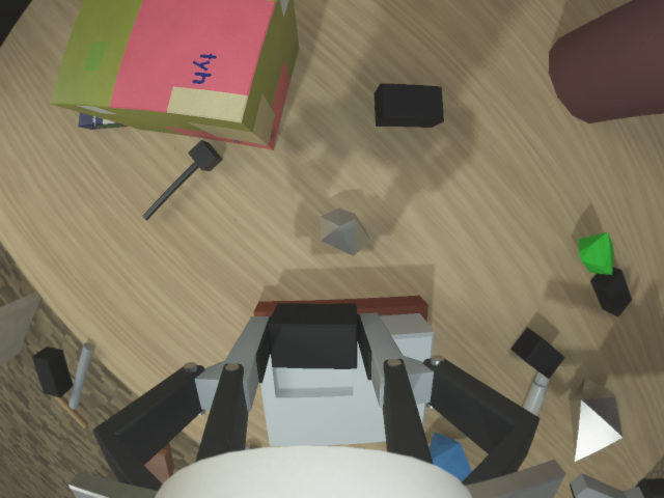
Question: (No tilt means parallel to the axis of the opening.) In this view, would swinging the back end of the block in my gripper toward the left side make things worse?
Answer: Yes

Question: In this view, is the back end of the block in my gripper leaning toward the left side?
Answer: Yes

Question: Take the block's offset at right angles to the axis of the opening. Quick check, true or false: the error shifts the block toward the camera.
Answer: True

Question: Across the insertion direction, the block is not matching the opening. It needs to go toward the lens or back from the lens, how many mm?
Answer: Back from the lens, 37.3 mm.

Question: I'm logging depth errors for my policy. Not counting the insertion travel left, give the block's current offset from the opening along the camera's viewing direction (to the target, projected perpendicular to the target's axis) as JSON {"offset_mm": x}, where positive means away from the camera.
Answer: {"offset_mm": -37.3}

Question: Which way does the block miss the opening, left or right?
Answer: right

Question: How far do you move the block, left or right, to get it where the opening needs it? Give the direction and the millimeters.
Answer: 2.2 mm left

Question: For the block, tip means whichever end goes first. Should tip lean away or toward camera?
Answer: away

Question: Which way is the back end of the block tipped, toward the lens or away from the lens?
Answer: Away from the lens
